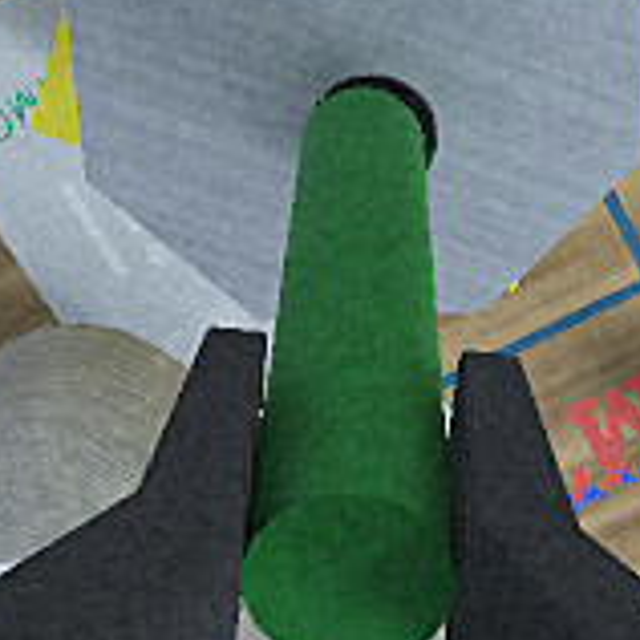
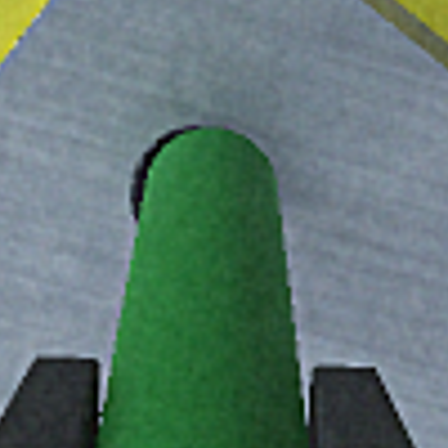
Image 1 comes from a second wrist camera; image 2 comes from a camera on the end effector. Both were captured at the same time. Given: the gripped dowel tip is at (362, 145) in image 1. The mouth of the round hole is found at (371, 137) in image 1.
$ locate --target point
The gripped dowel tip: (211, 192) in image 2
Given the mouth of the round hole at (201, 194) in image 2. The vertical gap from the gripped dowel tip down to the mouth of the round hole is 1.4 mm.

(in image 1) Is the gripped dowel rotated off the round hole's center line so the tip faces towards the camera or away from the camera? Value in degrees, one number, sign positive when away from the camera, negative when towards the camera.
-0.6
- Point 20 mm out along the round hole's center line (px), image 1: (371, 200)
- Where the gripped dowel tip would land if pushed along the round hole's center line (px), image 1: (362, 141)

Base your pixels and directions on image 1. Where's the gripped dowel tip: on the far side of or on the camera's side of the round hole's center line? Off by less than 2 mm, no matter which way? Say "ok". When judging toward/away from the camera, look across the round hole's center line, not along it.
ok

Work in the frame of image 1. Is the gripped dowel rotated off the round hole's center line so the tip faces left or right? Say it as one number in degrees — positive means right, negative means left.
0.2

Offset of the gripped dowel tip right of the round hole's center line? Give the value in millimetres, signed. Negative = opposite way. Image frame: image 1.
-1
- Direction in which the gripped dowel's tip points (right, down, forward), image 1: [0.01, -0.44, 0.90]
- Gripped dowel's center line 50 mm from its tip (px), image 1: (356, 351)
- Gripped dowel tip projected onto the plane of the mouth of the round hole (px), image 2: (211, 189)
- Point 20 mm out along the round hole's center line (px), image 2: (198, 251)
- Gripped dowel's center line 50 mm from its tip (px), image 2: (205, 361)
